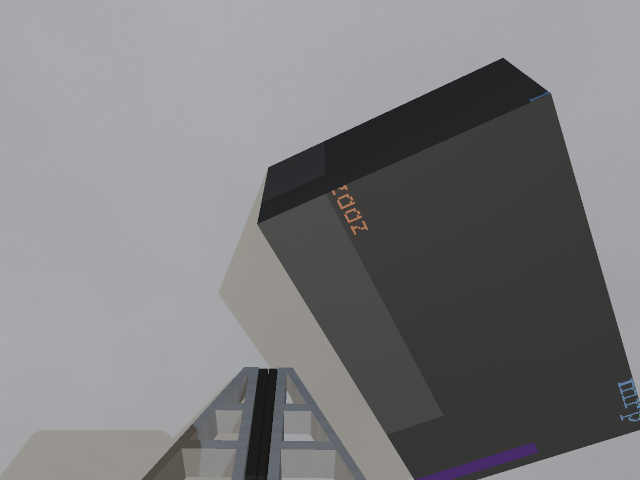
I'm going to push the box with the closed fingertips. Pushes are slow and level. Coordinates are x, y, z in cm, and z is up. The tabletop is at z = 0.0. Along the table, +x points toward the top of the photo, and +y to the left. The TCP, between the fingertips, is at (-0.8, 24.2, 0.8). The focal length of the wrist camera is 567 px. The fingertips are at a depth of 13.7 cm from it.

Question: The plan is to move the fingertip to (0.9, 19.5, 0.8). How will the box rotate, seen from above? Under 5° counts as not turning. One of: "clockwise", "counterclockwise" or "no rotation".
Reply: counterclockwise
